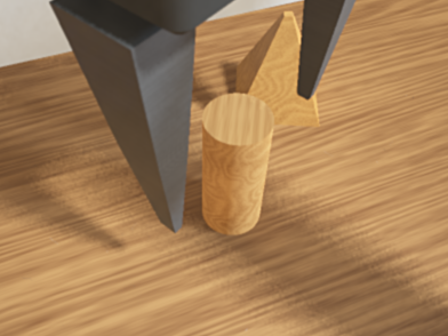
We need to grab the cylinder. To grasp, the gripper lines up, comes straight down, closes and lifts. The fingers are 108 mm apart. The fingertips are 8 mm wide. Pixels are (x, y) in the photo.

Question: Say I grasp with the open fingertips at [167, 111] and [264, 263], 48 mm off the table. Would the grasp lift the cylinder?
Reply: No
